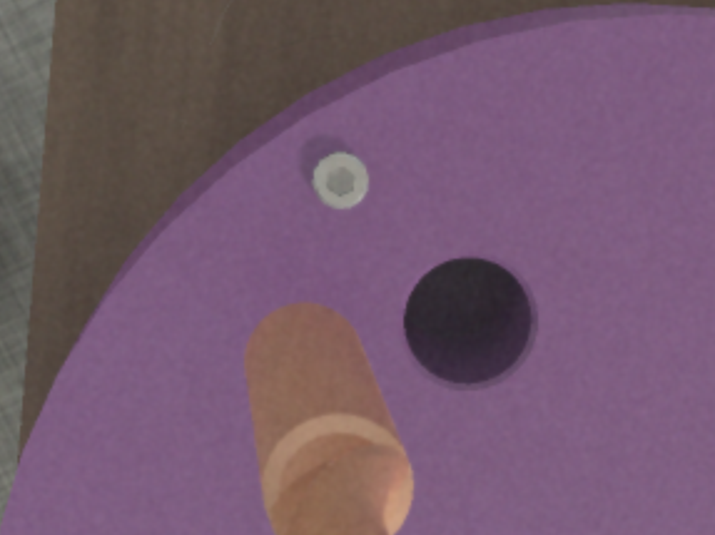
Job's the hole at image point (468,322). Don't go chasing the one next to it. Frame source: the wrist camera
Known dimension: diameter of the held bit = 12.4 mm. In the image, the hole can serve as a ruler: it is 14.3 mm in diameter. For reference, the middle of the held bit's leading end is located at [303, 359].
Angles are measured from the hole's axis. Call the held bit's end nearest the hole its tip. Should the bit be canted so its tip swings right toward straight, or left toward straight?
Right
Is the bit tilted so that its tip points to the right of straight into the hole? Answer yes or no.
no
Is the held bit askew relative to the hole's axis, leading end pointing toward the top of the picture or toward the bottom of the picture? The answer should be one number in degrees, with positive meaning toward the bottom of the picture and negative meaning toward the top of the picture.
-1
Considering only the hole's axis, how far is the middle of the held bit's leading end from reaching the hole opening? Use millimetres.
Can't tell exactly when looking along the axis: probably 0 to 19 mm. A look from the side would help.
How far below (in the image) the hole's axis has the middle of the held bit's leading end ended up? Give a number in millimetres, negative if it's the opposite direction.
1
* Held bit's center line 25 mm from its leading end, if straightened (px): [302, 411]
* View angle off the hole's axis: 11°
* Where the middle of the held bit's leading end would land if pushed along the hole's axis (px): [304, 331]
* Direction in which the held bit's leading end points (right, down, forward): [-0.07, -0.31, 0.95]
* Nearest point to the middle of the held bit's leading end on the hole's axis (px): [478, 349]
